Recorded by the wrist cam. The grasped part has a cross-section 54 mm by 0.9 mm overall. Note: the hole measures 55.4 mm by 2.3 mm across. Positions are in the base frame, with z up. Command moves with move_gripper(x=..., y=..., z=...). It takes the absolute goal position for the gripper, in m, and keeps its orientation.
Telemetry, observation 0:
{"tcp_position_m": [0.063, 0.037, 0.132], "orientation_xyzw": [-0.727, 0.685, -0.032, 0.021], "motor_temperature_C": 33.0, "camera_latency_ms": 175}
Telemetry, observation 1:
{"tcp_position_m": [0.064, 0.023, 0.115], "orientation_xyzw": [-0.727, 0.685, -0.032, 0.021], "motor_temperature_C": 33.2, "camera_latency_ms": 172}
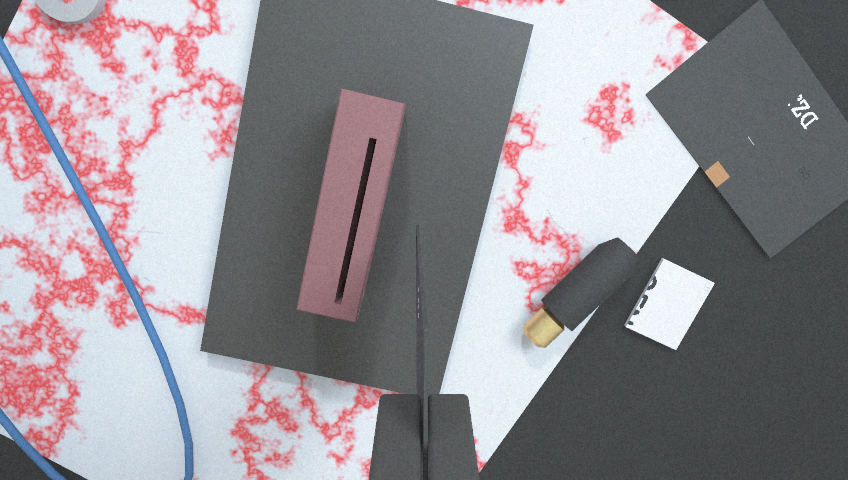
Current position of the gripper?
[0.064, 0.023, 0.115]
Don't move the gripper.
move_gripper(x=0.064, y=0.023, z=0.115)
